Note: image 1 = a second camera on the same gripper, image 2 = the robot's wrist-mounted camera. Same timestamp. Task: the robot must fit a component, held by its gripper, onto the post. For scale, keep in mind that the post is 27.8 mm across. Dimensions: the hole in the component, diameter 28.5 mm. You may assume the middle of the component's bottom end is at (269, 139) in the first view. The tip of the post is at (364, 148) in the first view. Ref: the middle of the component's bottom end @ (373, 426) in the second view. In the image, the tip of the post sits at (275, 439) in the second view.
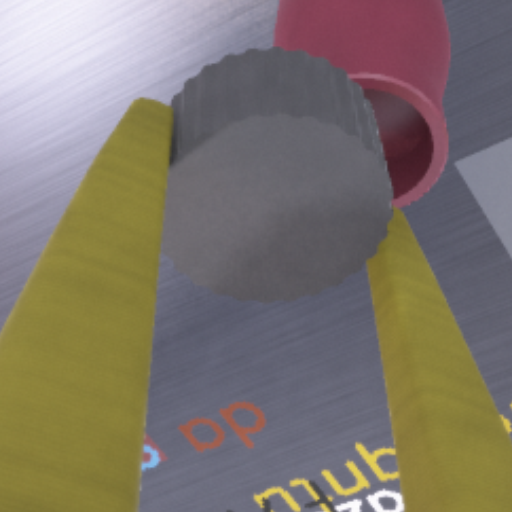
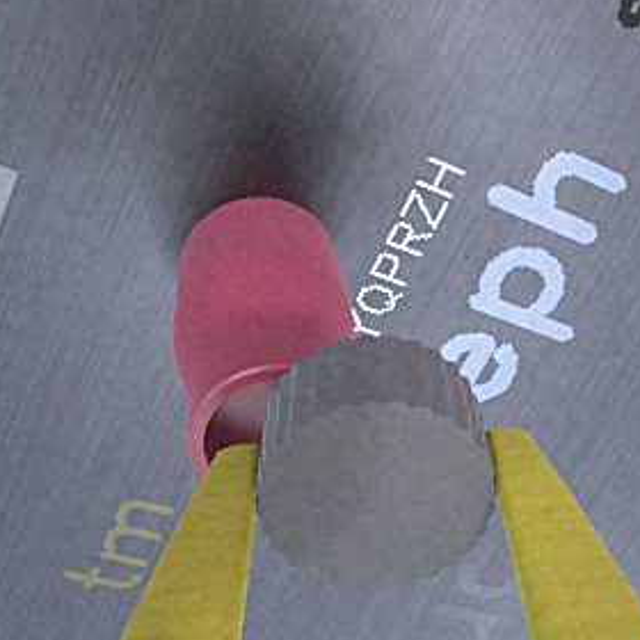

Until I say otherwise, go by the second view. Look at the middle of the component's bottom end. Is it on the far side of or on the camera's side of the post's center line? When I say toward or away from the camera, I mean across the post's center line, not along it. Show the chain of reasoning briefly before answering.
The second view: leading end at (373, 426), post at (275, 439)
The first view: leading end at (269, 139), post at (364, 148)
Let g be the gap along the axis, d the offset away from the second view's camera, and s the offset to the right in the second view
s ≈ 15.6 mm
In the second view it looks -0.1 mm out along the axis: 0.6 g + 0.8 d - 0.07 s = -0.1
In the first view it looks -1.6 mm out along the axis: 0.58 g - 0.71 d - 0.4 s = -1.6
Solving: g = 5.0 mm, d = -2.5 mm
Final answer: Camera's side

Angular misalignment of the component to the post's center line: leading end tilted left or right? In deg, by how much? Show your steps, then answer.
Leading end at (373, 426)
10 mm back along its center line: (375, 468)
If it were straight, that would be at (384, 466)
The difference has a component of 8.8 px left
At about 6.82 px/mm, that's 8.8 / 6.82 = 1.3 mm
Its rear end leans asin(1.3 / 10) = 7° that way, so its leading end points right
Final answer: Right, 7°
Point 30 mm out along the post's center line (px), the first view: (367, 283)
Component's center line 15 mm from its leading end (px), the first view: (273, 205)
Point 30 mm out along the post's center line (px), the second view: (288, 580)
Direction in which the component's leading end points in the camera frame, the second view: [-0.07, -0.41, 0.91]
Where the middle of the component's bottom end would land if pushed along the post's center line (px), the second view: (368, 407)
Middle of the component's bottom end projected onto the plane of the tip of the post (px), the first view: (272, 121)
